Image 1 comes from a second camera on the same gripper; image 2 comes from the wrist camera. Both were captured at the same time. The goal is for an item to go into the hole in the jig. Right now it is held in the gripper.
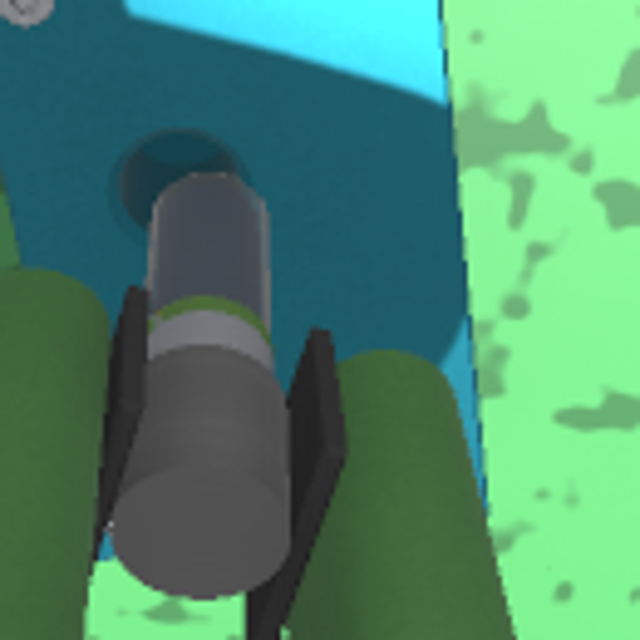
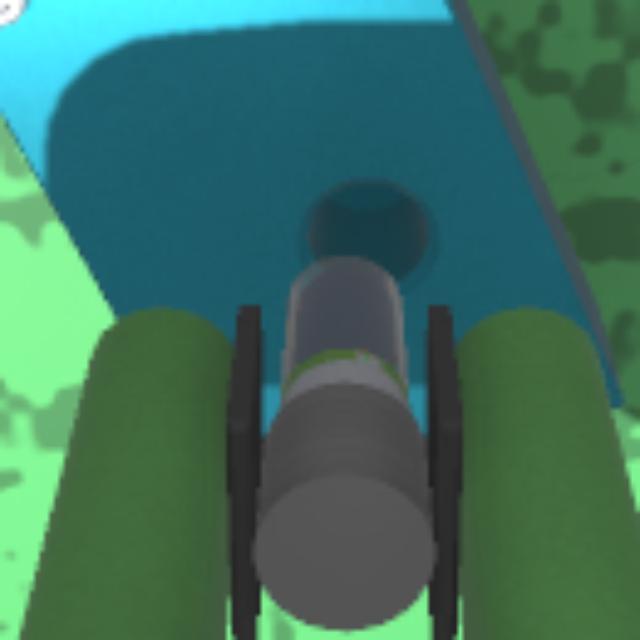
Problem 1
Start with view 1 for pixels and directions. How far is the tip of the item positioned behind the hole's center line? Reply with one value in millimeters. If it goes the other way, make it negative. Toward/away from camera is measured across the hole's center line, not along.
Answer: -1.5
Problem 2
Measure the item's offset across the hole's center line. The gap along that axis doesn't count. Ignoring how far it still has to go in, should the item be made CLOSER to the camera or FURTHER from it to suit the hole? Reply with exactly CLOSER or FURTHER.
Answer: FURTHER
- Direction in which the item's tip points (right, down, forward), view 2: [0.00, -0.30, 0.95]
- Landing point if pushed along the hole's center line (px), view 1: x=209, y=178
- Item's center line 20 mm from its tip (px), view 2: x=344, y=420
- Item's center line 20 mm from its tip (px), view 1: x=205, y=366
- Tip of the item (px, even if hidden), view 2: x=344, y=302
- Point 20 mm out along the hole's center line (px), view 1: x=177, y=313
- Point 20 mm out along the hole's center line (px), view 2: x=372, y=367
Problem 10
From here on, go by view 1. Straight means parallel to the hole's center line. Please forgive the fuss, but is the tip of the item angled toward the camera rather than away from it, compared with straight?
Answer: Yes
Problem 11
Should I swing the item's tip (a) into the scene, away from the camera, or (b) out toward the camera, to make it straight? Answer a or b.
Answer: a
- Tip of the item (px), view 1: x=210, y=215
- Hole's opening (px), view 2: x=368, y=242
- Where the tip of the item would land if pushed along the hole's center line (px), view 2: x=344, y=263
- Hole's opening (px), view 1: x=179, y=193
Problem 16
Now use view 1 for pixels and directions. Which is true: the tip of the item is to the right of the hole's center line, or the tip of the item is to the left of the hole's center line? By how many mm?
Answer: 2.7 mm right
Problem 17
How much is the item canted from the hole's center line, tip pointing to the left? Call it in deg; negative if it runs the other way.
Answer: -1
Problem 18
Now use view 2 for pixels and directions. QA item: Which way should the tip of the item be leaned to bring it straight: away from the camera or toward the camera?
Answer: The tip should be leaned 6° toward the camera.
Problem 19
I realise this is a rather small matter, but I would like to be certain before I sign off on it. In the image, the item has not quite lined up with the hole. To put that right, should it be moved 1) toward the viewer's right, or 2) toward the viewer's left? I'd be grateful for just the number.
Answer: 1
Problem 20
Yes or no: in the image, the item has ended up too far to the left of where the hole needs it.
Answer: Yes
